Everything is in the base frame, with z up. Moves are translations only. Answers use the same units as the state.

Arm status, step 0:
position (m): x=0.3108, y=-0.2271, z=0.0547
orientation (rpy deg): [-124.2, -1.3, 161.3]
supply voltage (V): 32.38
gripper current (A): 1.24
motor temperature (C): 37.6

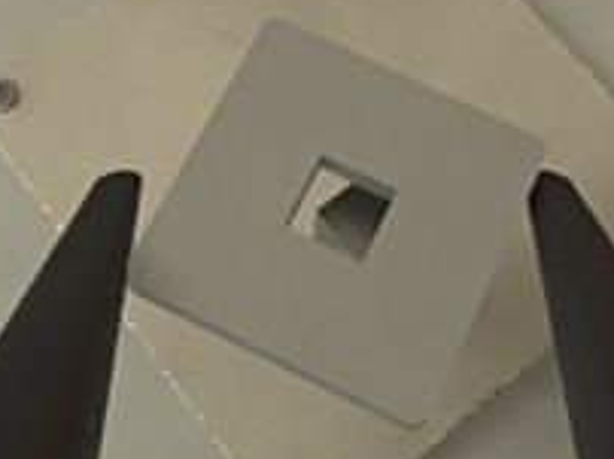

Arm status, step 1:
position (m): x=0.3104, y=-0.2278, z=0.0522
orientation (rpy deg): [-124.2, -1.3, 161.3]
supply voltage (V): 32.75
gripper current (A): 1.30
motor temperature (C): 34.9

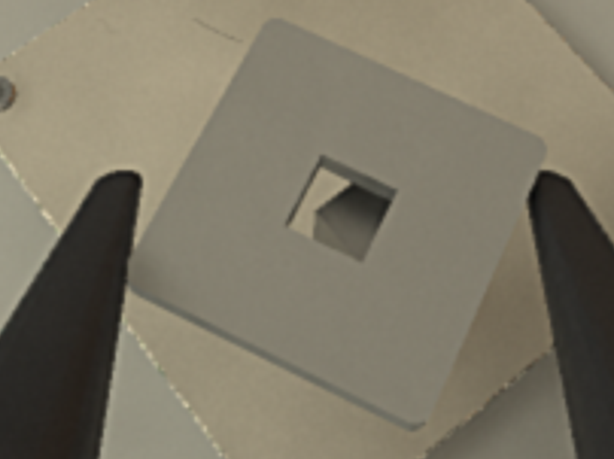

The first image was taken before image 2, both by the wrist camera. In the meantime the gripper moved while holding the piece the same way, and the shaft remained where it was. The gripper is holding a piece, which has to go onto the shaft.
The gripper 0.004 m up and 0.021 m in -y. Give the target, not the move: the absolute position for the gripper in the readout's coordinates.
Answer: x=0.3104, y=-0.2488, z=0.0562
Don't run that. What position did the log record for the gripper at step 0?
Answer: x=0.3108, y=-0.2271, z=0.0547
